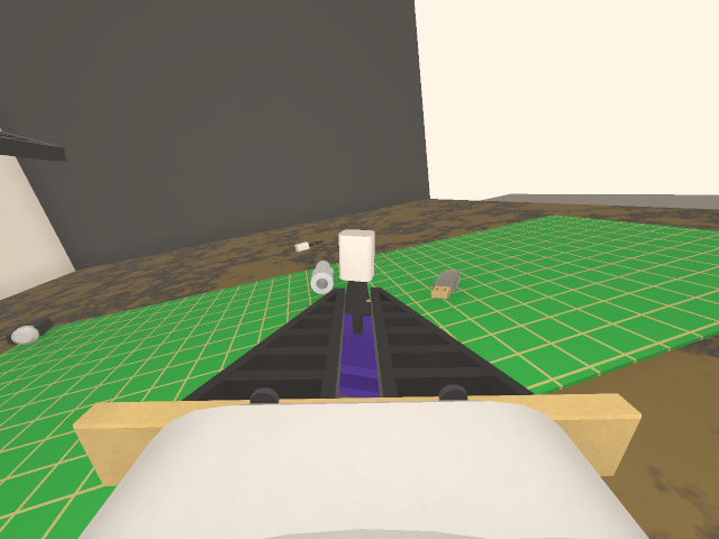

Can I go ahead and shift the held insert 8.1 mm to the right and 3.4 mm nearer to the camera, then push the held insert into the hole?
No. That move goes the wrong way. Move the held insert 8.1 mm to the left and 3.4 mm nearer to the camera. Then push it straight in.
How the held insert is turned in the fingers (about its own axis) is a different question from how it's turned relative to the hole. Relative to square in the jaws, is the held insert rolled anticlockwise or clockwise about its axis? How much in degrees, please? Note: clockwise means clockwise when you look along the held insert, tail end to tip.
Hard to tell from this view: probably between 37 degrees clockwise and 1 degree anticlockwise. I'd look again from closer, or from another side.
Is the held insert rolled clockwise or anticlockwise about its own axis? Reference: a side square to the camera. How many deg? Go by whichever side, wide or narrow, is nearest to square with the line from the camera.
Hard to tell from this view: somewhere between 47 degrees clockwise and 9 degrees clockwise. A closer look or another angle would help.
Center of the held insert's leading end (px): x=357, y=332
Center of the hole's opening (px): x=339, y=338
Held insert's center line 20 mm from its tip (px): x=357, y=292
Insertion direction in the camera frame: [0.01, 0.94, 0.35]
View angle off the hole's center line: 55 degrees
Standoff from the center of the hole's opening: 1.0 mm
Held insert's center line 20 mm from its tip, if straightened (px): x=357, y=292
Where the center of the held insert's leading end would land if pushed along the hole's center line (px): x=357, y=333
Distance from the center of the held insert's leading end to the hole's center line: 8.8 mm
